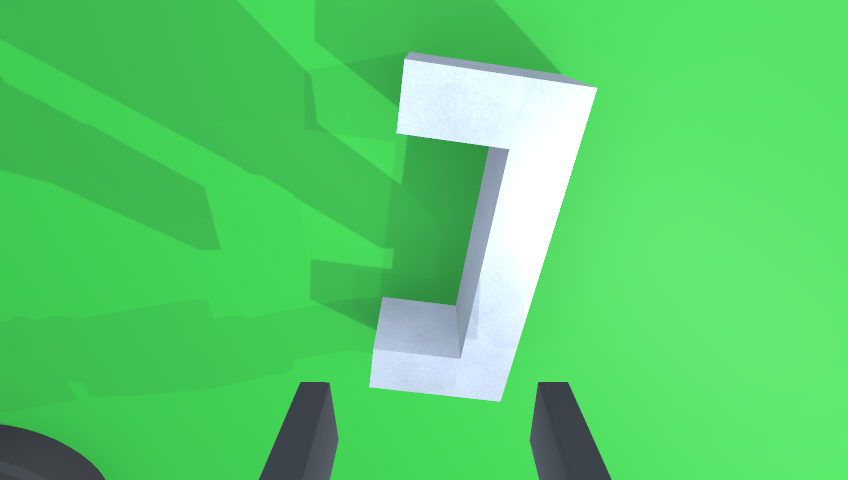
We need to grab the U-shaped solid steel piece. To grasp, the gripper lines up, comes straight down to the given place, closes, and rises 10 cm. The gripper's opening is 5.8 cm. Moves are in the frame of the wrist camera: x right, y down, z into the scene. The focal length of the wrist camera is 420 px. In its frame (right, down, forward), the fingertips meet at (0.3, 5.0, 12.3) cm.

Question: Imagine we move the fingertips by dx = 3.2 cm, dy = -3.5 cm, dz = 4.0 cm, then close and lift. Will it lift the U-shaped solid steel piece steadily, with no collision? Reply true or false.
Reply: true

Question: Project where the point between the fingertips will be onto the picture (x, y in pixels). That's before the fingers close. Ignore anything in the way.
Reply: (513, 279)

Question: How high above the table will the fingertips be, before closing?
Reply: 0.7 cm

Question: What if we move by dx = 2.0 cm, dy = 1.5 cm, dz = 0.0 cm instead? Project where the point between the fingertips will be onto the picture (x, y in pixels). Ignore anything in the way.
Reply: (502, 464)

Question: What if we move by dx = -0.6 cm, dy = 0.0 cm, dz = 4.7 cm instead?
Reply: (416, 364)

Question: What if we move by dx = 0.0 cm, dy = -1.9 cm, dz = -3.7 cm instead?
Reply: (437, 393)

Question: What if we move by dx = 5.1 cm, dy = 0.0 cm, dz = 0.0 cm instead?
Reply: (606, 412)
